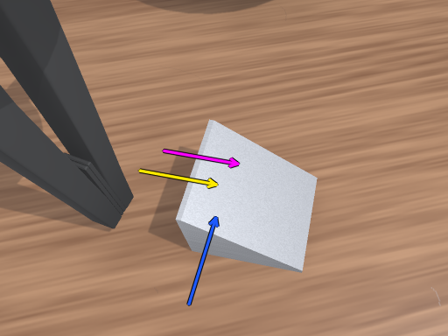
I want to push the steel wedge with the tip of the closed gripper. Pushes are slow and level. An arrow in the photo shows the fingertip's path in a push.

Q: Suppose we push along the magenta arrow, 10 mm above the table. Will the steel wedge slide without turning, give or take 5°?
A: No
